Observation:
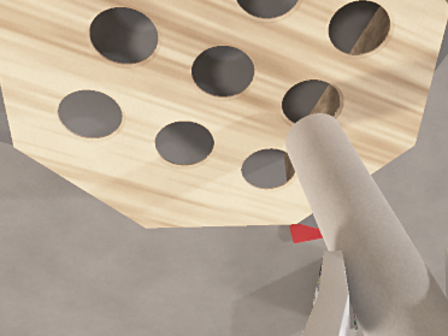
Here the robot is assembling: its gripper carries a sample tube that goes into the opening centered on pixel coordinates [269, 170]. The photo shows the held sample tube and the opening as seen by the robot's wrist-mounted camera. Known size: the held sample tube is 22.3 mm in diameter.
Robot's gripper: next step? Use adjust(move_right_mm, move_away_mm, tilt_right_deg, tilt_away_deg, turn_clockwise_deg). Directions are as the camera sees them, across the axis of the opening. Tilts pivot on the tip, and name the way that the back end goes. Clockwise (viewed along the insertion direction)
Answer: adjust(-19.2, 28.4, -12, 2, 0)
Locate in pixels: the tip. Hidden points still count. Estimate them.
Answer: (312, 136)
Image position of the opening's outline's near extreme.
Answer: (265, 150)
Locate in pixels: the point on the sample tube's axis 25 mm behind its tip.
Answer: (337, 184)
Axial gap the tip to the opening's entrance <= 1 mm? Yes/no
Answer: No
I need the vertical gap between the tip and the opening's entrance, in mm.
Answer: 13.4
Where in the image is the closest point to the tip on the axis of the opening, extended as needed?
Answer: (270, 196)
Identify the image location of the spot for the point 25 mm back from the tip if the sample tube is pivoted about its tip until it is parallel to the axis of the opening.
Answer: (322, 189)
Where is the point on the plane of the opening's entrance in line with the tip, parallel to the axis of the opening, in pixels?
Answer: (308, 113)
